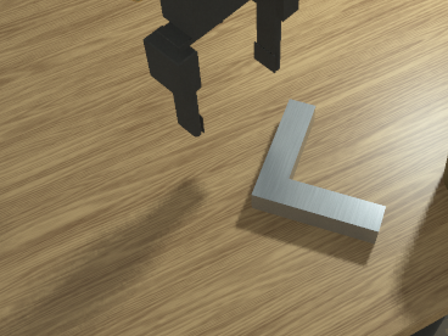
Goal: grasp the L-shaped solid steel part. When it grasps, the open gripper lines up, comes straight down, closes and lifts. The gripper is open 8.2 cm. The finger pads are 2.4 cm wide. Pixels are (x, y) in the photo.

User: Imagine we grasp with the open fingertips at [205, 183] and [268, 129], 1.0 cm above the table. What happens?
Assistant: A finger hits the L-shaped solid steel part on the way in.
